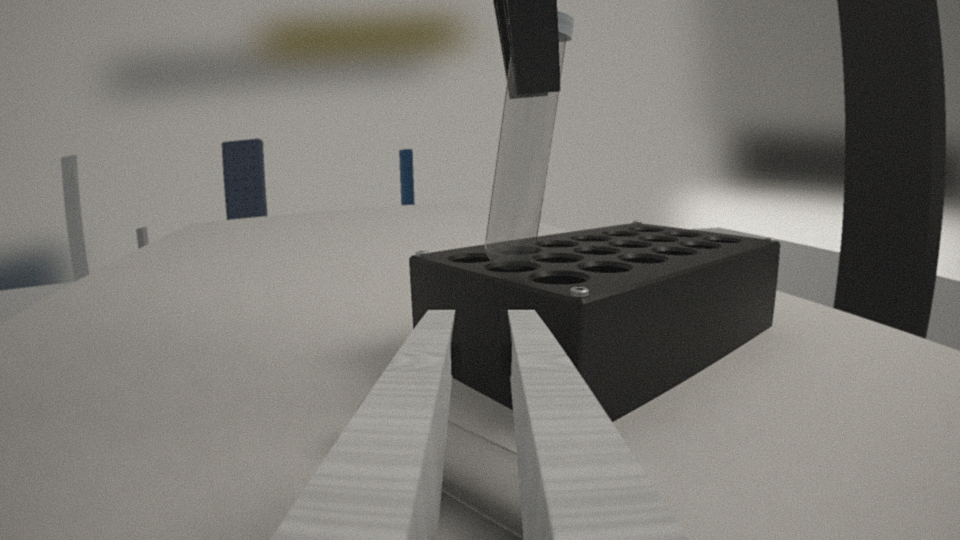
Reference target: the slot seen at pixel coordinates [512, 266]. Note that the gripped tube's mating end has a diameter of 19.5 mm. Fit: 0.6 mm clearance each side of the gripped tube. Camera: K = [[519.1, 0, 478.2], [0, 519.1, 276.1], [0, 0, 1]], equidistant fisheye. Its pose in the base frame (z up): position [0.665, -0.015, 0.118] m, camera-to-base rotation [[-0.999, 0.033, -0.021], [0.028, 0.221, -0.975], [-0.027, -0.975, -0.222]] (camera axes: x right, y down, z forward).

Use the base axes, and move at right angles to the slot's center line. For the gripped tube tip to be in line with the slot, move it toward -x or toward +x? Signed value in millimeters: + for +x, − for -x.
-3.4

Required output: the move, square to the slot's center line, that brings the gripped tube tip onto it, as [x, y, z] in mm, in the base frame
[-3.4, -14.7, 0.0]

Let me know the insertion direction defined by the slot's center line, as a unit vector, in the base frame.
[0.00, 0.00, -1.00]

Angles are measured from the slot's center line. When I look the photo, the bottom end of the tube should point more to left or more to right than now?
right

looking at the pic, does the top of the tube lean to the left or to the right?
right

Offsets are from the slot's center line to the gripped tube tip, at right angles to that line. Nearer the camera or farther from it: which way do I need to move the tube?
Farther from it.
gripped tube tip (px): [506, 268]
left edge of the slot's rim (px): [487, 266]
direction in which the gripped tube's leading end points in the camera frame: [-0.13, 0.95, 0.27]
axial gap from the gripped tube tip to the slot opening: 2.2 mm
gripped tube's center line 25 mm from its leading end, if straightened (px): [505, 204]
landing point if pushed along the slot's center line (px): [506, 274]
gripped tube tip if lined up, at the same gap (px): [511, 261]
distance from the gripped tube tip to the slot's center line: 15.1 mm
